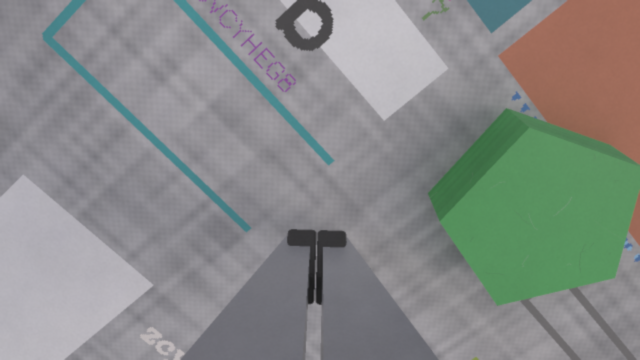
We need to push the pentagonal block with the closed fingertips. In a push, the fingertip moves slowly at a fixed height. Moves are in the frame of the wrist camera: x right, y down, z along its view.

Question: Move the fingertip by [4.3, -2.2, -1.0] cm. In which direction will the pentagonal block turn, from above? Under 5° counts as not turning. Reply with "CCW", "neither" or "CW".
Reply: CW
